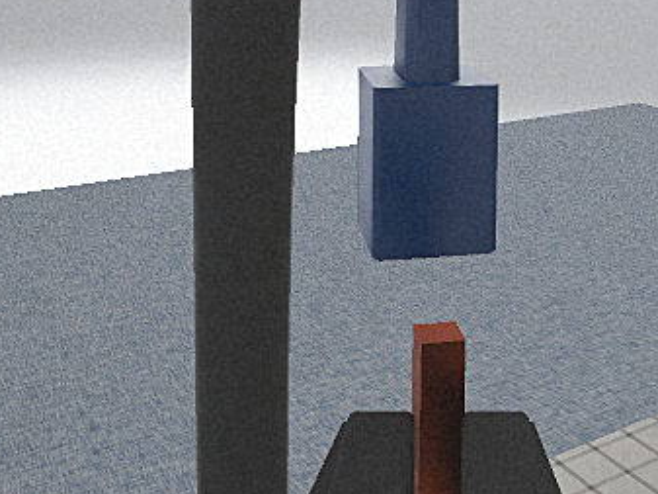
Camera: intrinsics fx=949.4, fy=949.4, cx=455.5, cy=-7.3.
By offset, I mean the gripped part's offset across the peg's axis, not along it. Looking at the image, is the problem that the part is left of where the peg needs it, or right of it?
It's left of it.
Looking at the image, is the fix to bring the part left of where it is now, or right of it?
The fix is to bring it right.
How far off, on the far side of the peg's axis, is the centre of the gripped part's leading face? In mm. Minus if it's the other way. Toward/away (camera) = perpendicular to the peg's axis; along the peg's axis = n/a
+3.2
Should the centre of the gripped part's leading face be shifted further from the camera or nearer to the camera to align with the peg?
nearer
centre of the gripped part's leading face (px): (423, 236)
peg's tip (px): (438, 332)
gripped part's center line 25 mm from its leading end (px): (426, 40)
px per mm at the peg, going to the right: 8.1
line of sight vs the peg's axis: 66°
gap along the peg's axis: 11.0 mm
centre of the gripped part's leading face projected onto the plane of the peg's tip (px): (422, 321)
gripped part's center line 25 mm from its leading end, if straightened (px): (427, 40)
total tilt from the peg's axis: 0°
